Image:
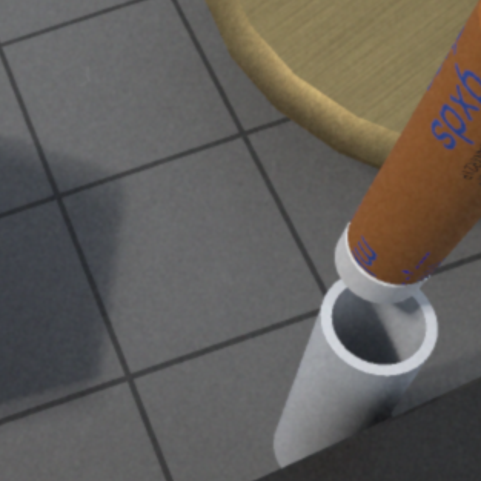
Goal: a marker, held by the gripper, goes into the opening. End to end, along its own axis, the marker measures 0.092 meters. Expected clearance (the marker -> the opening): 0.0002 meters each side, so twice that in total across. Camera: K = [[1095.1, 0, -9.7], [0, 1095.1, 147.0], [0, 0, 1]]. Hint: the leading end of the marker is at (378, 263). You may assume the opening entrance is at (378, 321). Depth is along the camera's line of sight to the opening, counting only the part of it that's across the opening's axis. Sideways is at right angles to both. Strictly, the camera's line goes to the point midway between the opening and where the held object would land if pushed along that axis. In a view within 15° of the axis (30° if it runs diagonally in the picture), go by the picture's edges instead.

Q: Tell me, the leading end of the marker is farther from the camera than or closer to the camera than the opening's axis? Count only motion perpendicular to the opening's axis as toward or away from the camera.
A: Farther

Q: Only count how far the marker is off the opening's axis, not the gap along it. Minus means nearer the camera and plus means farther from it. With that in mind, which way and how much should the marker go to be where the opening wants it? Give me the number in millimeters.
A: -6.2 mm

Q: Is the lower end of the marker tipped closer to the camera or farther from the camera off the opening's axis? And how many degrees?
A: 3° farther

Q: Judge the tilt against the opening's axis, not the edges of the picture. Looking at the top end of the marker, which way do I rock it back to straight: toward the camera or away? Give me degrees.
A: Away from the camera, 3°

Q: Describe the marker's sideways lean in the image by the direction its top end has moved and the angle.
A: Right, 4°

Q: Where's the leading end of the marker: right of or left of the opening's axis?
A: Left

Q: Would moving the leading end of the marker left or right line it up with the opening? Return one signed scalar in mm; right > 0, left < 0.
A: 3.2

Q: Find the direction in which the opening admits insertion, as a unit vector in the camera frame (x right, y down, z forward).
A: [0.12, 0.50, 0.86]

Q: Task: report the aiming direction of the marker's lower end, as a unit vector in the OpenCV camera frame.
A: [0.08, 0.42, 0.90]

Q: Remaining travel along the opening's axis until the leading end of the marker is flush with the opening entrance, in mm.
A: 4.0 mm

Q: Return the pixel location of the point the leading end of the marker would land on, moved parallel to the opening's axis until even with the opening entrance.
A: (373, 275)

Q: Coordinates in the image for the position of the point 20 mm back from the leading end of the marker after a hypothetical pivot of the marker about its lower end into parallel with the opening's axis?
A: (408, 197)
